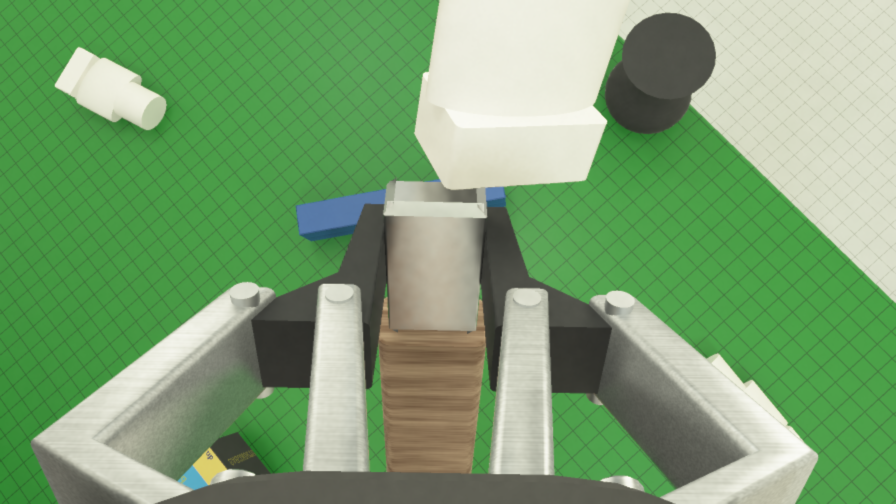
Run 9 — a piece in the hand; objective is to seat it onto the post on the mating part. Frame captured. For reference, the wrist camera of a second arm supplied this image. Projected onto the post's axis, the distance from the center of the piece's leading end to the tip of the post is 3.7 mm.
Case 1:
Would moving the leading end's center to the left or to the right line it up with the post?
left
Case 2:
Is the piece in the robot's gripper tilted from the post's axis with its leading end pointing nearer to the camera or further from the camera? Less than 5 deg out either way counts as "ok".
ok
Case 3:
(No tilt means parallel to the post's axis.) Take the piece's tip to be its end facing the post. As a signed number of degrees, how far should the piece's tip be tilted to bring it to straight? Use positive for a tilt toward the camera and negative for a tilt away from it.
-3°
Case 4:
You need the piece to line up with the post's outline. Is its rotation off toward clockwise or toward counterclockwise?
It's off toward counterclockwise.
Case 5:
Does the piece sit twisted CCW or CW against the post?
It sits twisted 19° CCW.
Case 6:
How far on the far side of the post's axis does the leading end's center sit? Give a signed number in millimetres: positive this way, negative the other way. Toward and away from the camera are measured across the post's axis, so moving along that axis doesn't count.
8.2
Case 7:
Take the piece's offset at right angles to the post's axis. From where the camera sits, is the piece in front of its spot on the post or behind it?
behind
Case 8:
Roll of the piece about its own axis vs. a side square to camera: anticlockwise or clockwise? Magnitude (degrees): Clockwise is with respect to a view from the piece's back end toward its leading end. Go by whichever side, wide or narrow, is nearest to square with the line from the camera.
30 deg anticlockwise
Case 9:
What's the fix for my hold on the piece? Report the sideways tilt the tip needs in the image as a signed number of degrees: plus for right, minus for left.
7°
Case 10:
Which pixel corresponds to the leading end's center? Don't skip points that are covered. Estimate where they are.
[499, 156]
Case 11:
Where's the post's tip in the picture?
[435, 191]
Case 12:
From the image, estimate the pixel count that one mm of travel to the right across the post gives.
5.1
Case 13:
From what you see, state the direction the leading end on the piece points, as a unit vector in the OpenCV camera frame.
[-0.16, 0.75, 0.64]
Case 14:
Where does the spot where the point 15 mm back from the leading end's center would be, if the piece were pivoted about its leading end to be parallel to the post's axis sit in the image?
[506, 87]
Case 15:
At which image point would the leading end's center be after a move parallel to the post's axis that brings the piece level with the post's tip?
[497, 171]
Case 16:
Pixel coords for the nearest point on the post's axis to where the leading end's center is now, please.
[436, 176]
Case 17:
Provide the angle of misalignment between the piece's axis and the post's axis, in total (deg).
8
